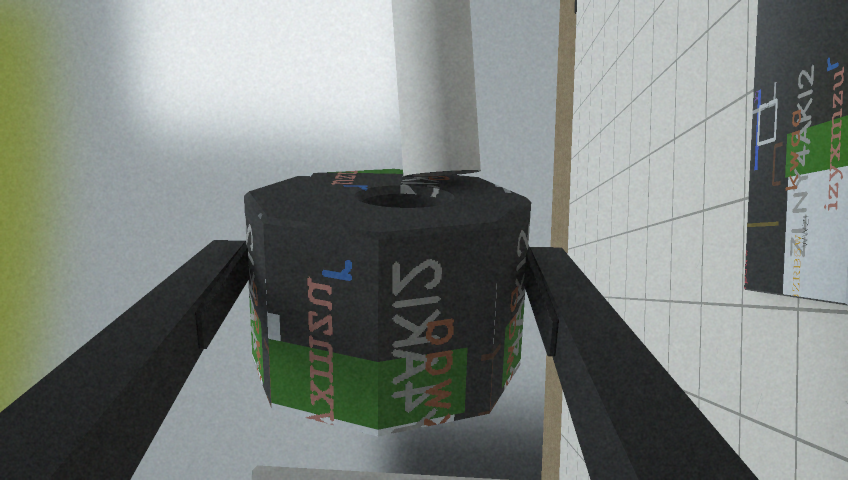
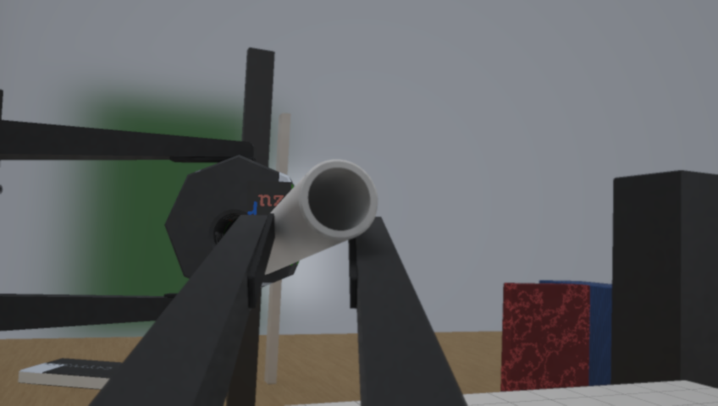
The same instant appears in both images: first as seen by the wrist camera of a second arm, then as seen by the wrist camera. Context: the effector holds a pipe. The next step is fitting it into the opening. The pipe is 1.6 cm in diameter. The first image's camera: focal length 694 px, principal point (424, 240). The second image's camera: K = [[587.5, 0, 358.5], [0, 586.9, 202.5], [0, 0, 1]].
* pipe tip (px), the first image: (442, 173)
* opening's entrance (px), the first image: (404, 195)
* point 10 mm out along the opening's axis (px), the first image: (405, 143)
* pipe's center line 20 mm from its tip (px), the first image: (435, 76)
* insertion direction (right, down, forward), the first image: [-0.02, 0.96, 0.28]
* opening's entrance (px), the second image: (233, 234)
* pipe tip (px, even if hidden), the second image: (261, 253)
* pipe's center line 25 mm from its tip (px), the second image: (271, 247)
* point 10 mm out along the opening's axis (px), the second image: (228, 233)
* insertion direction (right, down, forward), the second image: [-0.03, 0.09, 1.00]
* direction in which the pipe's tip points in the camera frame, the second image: [-0.29, 0.17, 0.94]
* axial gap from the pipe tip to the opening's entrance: 2 mm
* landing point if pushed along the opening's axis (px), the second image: (262, 253)
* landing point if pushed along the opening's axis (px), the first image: (441, 184)

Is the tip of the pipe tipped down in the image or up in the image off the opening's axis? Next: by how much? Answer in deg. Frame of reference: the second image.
5 deg down

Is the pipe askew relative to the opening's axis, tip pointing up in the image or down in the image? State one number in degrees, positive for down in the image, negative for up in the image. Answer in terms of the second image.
5

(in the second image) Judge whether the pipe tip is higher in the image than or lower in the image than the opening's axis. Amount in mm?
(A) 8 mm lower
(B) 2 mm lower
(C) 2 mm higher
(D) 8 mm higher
A

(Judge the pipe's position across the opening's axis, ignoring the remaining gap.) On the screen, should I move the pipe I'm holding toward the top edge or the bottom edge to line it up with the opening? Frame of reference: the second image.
top

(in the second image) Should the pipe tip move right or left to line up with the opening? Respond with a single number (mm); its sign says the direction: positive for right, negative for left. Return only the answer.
-11

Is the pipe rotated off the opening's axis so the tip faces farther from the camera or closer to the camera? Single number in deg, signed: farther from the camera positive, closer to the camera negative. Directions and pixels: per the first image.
-15

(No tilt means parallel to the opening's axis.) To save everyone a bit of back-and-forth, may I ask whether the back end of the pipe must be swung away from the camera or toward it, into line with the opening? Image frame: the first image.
Toward
